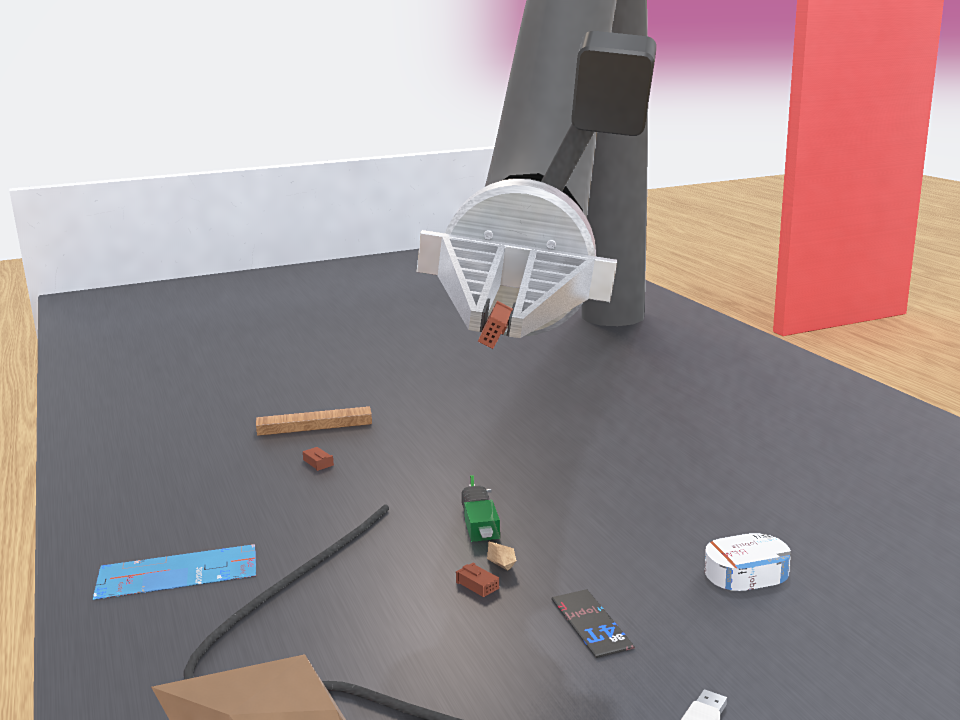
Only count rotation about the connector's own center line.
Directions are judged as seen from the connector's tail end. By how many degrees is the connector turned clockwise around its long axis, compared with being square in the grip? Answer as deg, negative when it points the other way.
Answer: -19
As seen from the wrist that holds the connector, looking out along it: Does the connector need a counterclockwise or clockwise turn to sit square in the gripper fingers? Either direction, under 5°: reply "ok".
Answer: clockwise
